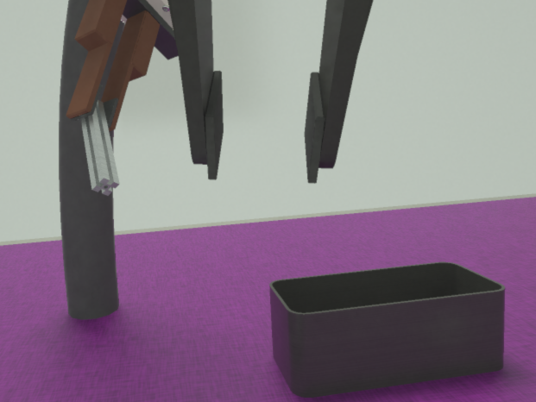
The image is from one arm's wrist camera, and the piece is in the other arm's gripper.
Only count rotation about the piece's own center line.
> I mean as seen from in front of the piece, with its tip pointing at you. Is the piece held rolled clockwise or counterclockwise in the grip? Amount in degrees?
9° counterclockwise
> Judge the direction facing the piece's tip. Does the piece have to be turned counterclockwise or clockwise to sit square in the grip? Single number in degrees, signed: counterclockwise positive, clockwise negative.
-9
